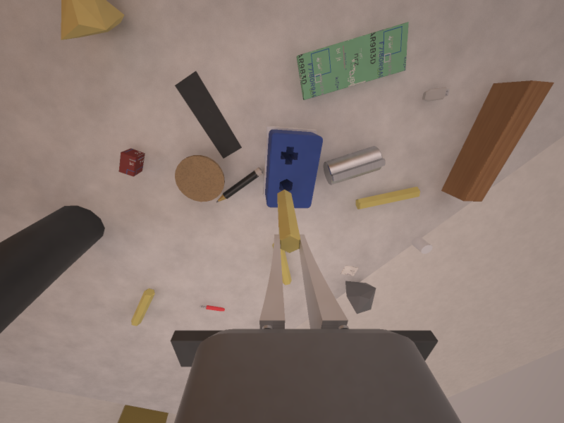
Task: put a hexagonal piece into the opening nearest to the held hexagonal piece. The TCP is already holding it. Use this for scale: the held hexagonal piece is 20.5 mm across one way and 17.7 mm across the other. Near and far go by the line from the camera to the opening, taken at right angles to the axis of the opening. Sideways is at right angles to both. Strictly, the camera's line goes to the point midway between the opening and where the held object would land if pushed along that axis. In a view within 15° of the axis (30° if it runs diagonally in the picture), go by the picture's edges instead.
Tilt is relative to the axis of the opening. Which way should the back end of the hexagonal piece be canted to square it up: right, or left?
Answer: It should be canted right.
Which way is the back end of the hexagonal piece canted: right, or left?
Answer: It's canted left.
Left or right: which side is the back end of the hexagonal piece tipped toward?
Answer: Left
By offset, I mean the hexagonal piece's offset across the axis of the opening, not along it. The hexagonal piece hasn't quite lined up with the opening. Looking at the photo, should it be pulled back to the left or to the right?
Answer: It should be pulled back to the right.
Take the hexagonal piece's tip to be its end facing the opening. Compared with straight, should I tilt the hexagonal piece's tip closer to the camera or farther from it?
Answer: Closer to the camera.
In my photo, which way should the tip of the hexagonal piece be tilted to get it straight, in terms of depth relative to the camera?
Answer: Toward the camera
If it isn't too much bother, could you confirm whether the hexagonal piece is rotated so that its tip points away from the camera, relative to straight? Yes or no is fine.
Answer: Yes
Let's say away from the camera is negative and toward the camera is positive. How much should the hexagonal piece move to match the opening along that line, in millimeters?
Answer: +5.7 mm
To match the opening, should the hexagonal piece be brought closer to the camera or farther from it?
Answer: Closer
